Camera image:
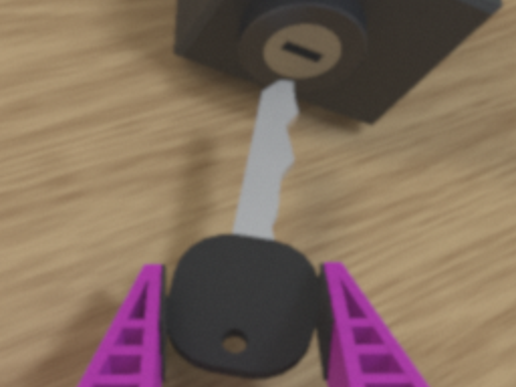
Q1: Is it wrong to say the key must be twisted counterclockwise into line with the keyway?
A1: Yes

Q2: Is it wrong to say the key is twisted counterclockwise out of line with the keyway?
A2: No

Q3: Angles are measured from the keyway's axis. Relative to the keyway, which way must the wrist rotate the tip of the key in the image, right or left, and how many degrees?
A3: Left, 9 degrees

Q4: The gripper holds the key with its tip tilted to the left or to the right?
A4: The tip is tilted to the right.

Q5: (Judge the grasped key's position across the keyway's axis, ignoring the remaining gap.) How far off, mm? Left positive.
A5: 2.8 mm

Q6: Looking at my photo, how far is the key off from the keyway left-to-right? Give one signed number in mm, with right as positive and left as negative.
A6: -2.8 mm

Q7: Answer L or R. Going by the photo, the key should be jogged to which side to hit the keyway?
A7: R
